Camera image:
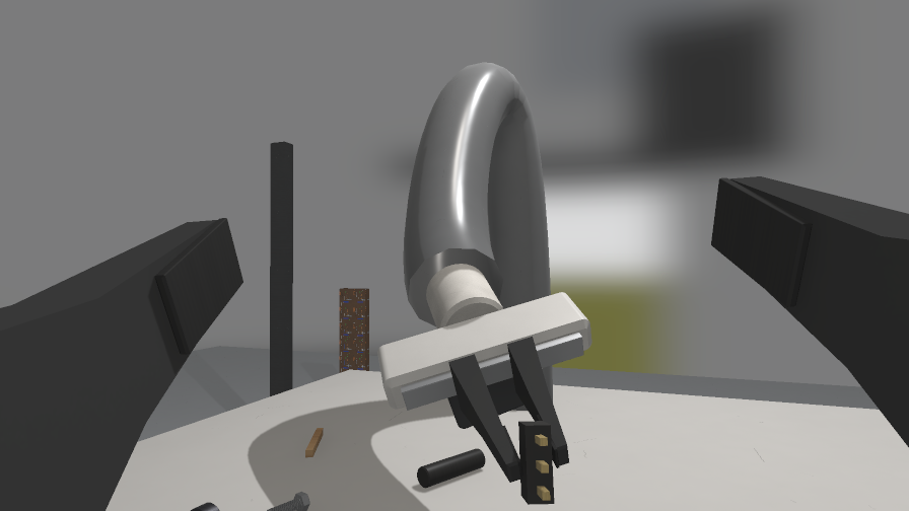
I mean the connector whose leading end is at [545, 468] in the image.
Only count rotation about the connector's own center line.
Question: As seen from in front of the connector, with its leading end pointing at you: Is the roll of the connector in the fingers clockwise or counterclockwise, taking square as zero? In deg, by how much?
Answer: 16 deg clockwise
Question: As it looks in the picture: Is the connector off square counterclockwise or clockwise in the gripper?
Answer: Clockwise
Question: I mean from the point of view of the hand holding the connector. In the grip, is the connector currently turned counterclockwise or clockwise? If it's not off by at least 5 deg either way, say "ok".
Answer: Counterclockwise
